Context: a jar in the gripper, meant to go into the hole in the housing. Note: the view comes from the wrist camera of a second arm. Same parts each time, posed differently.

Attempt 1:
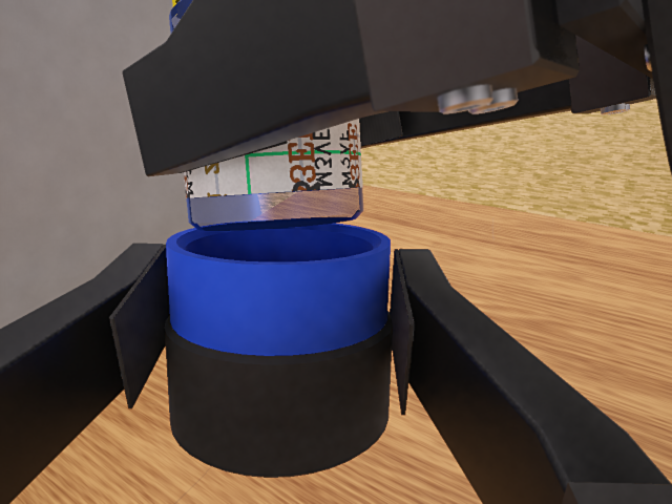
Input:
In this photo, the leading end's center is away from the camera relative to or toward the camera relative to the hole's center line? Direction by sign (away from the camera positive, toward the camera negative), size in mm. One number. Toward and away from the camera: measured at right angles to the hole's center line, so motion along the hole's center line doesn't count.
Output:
+4
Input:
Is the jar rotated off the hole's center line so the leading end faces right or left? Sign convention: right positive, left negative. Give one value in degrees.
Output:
+4
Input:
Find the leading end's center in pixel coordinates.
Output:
(278, 223)
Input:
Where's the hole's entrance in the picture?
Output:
(280, 237)
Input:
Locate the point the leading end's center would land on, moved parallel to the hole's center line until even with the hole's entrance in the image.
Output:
(278, 234)

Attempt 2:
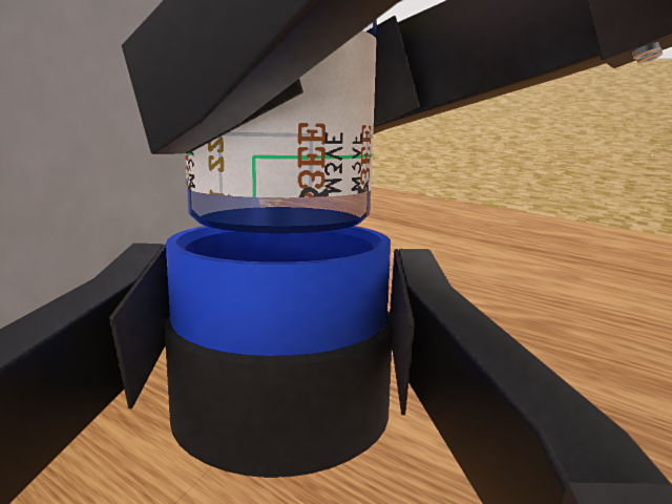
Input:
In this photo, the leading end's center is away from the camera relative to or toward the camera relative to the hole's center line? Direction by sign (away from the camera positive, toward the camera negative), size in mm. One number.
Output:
0
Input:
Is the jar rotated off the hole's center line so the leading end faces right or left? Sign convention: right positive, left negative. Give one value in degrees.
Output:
0
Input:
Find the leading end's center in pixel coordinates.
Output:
(280, 218)
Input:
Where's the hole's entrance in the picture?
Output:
(280, 237)
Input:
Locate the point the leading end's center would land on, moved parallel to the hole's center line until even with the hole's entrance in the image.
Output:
(280, 237)

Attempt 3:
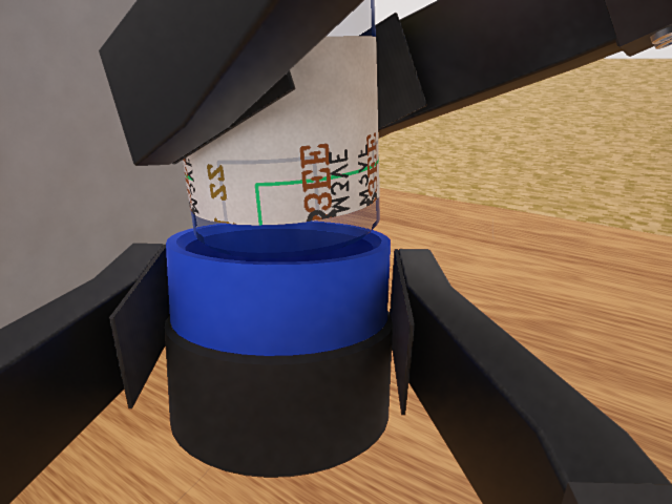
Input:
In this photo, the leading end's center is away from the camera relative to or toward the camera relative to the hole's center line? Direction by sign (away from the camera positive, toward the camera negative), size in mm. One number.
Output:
-4
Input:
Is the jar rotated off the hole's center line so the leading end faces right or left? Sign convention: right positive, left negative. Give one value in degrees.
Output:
+5
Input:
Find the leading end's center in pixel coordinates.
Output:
(288, 228)
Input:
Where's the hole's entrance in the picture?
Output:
(280, 237)
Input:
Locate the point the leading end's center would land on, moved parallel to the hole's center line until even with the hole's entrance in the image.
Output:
(288, 240)

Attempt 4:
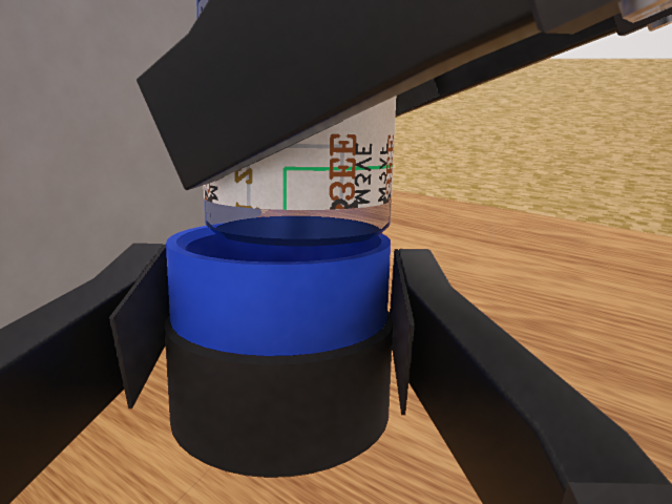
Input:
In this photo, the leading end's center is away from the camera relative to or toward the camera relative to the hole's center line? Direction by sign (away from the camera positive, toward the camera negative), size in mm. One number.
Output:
-3
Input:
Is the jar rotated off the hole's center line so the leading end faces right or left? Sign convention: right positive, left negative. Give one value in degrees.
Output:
0
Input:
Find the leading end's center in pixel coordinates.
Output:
(298, 228)
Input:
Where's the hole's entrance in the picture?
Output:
(280, 237)
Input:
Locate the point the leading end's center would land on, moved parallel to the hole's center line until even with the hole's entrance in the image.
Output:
(298, 240)

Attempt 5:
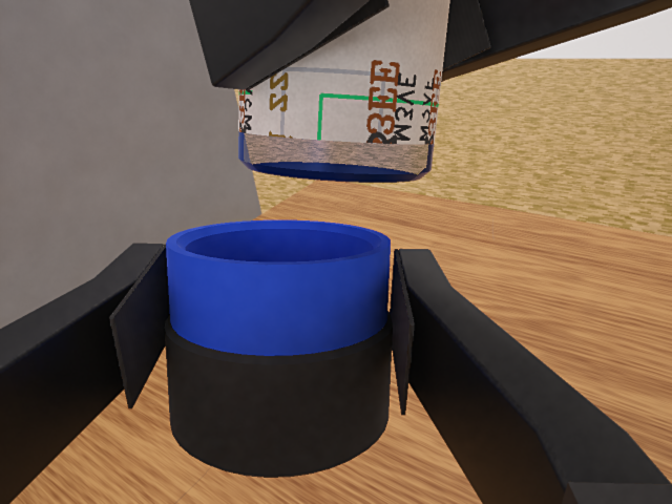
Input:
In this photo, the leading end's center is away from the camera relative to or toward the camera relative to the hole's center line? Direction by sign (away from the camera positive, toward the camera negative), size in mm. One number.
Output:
-6
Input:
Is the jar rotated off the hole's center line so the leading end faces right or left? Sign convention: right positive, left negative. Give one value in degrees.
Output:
-2
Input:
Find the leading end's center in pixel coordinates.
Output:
(334, 170)
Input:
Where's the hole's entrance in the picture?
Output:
(280, 237)
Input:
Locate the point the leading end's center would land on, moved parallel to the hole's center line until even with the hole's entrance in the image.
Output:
(333, 242)

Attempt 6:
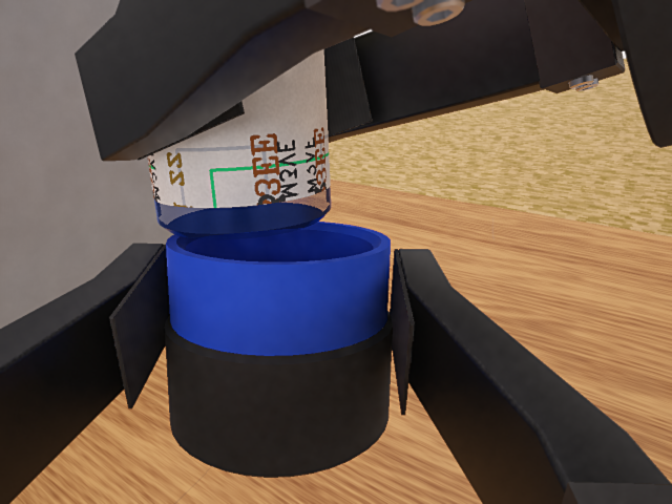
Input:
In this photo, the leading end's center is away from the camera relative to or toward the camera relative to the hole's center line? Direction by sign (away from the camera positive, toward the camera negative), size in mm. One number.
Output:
+8
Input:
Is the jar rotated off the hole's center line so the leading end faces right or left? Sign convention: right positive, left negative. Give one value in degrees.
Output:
+4
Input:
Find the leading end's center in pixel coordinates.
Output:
(247, 218)
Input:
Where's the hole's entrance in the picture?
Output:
(280, 237)
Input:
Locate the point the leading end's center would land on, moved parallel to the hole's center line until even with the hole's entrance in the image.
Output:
(247, 232)

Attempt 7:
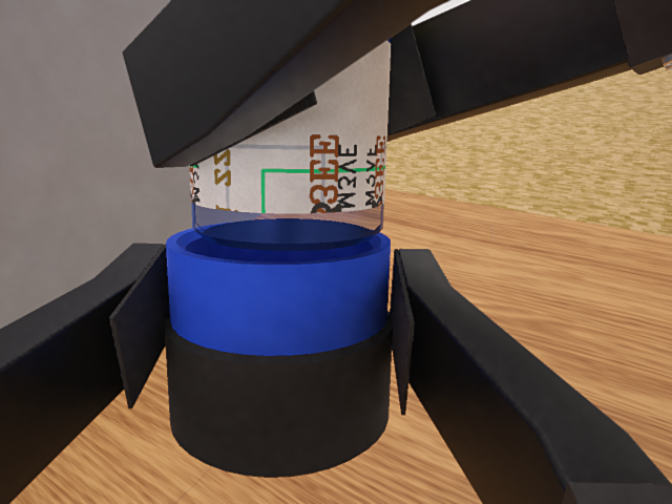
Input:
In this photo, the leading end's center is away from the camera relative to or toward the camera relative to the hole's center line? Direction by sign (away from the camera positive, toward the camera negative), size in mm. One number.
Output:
-7
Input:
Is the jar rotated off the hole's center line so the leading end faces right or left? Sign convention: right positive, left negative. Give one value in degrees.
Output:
0
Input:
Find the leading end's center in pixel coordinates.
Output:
(289, 232)
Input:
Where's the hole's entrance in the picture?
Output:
(280, 237)
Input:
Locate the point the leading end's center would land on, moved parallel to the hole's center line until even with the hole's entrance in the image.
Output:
(289, 243)

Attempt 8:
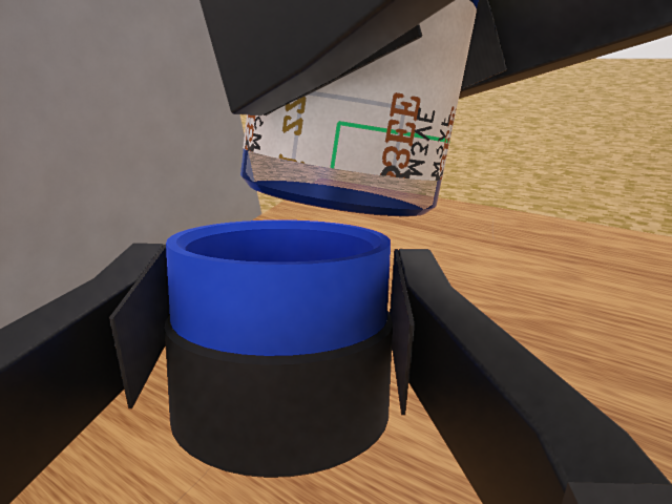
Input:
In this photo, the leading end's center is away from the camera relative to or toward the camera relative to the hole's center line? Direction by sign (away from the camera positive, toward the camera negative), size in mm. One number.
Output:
-11
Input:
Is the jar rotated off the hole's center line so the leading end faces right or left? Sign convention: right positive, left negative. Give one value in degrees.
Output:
-8
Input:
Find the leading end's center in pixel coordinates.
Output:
(337, 196)
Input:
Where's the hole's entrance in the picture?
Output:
(280, 237)
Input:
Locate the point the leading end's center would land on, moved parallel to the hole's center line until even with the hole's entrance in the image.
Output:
(336, 246)
